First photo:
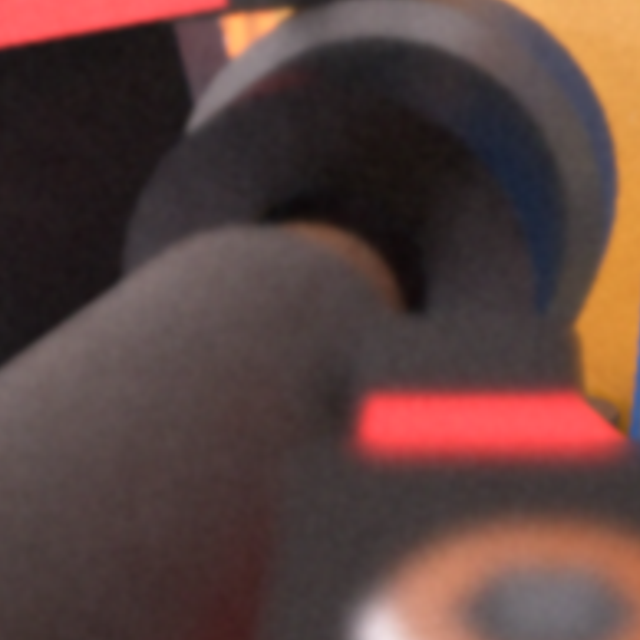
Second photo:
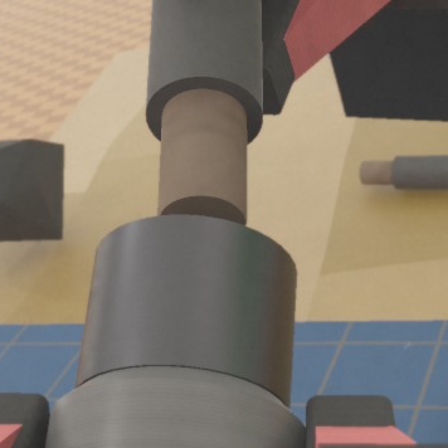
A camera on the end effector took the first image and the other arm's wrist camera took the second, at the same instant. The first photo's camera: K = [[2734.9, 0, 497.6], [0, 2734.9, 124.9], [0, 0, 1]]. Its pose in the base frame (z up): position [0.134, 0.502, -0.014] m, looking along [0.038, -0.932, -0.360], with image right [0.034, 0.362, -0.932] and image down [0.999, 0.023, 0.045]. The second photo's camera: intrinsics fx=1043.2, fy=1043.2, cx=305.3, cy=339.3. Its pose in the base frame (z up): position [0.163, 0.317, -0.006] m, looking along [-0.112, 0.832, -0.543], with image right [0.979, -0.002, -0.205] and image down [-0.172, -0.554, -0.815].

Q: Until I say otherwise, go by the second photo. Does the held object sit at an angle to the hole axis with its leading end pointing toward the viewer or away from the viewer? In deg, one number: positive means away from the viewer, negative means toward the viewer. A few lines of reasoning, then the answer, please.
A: Leading end at [202, 222]
20 mm back along its center line: [205, 57]
If it were straight, that would be at [220, 47]
The difference has a component of 10.3 px away from the viewer
At about 7.0 px/mm, that's 10.3 / 7.0 = 1.5 mm
Its back end leans asin(1.5 / 20) = 4° that way, so its leading end points toward the viewer
Final answer: -4
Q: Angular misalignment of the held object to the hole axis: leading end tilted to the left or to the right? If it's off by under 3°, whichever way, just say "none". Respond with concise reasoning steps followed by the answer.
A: Leading end at [202, 222]
20 mm back along its center line: [205, 57]
If it were straight, that would be at [220, 47]
The difference has a component of 13.6 px to the left
At about 10.34 px/mm, that's 13.6 / 10.34 = 1.3 mm
Its back end leans asin(1.3 / 20) = 4° that way, so its leading end points to the right
Final answer: Right
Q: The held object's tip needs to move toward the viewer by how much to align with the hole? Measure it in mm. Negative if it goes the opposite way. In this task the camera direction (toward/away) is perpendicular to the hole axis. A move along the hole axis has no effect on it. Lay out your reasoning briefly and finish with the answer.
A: The second photo: leading end at [202, 222], hole at [196, 270]
The first photo: leading end at [306, 323], hole at [326, 291]
Let g be the gap along the axis, d the offset away from the second photo's camera, and s the offset to the right in the second photo
s ≈ 0.1 mm
In the second photo it looks 4.3 mm out along the axis: 0.87 g - 0.5 d = 4.3
In the first photo it looks 1.5 mm out along the axis: 0.31 g - 0.81 d + 0.5 s = 1.5
Solving: g = 5.0 mm, d = 0.1 mm
Final answer: 0.1
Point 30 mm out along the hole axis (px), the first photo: [141, 533]
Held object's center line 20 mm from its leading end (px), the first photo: [211, 430]
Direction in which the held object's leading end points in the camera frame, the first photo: [0.08, -0.10, 0.99]
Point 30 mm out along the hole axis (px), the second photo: [224, 7]
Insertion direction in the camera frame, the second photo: [-0.04, 0.90, -0.44]
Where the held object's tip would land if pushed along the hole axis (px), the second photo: [197, 271]
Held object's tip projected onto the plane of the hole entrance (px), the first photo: [330, 291]
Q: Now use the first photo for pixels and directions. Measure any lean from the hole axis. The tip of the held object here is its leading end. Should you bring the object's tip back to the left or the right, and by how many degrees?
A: The right, 3°
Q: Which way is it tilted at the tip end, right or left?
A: left
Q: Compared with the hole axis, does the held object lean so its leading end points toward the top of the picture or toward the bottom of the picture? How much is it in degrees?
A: 5° down
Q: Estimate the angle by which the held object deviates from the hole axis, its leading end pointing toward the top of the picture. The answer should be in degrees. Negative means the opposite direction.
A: -5
